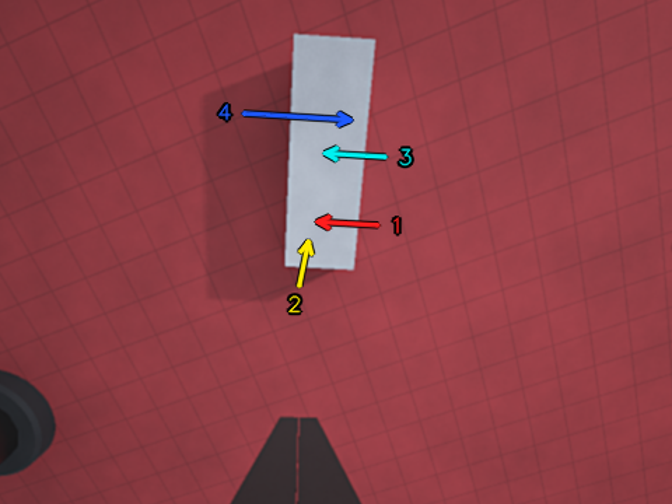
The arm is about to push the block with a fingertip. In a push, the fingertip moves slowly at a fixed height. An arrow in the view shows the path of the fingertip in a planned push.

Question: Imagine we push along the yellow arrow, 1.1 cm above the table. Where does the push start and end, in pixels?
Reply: From (299, 285) to (308, 241)

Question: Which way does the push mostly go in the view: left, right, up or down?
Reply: up

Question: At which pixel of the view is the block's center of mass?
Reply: (324, 166)

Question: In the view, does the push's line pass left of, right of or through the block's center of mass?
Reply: Through it

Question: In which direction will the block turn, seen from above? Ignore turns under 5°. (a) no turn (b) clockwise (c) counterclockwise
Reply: a
